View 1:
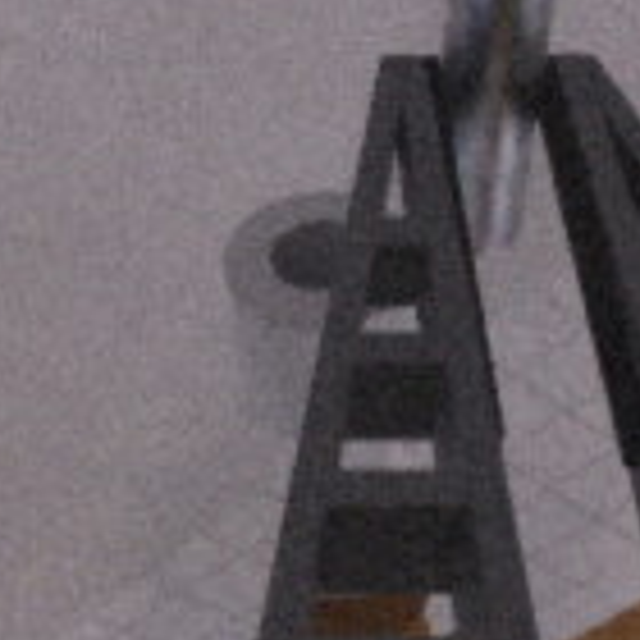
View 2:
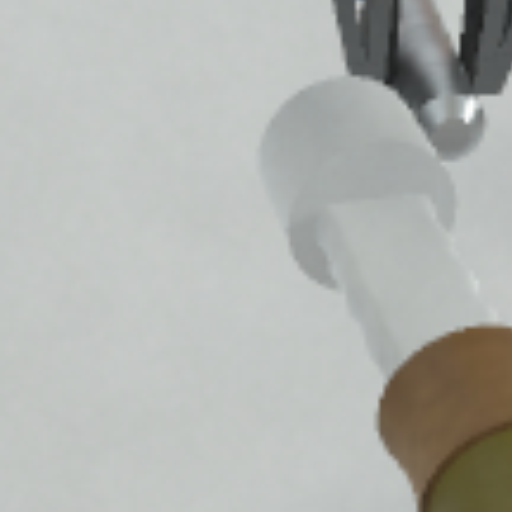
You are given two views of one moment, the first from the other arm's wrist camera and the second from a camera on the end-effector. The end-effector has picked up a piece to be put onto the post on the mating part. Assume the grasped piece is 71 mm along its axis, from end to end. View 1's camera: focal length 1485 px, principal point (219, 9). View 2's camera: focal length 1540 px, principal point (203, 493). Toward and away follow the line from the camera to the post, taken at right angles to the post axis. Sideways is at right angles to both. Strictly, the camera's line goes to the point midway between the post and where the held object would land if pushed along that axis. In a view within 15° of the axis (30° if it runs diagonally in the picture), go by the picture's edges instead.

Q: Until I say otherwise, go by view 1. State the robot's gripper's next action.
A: Swing the piece's back end 7 degrees left, pivoting on its leading end. Shift the piece 12.0 mm right and 2.1 mm away from the camera. Then push it straight on.
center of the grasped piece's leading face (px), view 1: (320, 254)
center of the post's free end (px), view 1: (469, 238)
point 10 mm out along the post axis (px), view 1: (457, 325)
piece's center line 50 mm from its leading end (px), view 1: (357, 617)
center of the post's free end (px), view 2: (451, 136)
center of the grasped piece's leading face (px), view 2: (336, 151)
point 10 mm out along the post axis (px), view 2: (470, 184)
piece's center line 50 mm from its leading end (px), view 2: (494, 453)
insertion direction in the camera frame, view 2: [-0.07, -0.65, 0.75]
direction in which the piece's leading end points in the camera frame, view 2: [-0.18, -0.64, 0.74]
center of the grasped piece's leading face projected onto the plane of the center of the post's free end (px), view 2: (334, 143)
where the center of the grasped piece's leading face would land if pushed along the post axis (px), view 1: (321, 239)

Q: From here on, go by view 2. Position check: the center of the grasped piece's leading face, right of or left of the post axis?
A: left
